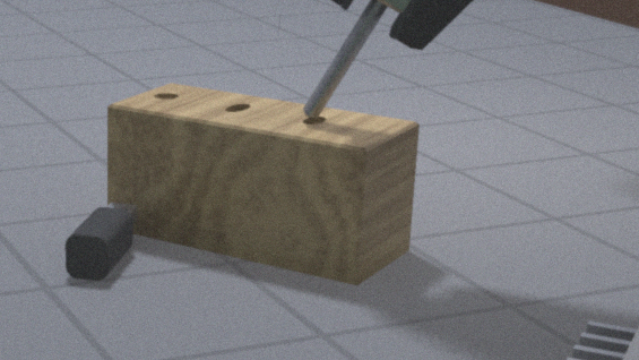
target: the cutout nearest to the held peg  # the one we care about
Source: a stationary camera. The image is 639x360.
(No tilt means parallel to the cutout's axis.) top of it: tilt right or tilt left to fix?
left

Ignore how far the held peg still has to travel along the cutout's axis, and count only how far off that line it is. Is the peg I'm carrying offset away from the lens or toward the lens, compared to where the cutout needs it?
It's offset toward the lens.

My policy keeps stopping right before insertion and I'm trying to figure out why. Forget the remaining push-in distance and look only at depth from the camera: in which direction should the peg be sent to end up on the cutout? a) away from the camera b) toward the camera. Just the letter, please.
a

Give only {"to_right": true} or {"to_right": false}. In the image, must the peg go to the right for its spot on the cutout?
{"to_right": true}

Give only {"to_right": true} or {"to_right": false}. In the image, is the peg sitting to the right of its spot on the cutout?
{"to_right": false}

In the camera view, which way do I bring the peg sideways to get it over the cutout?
To the right
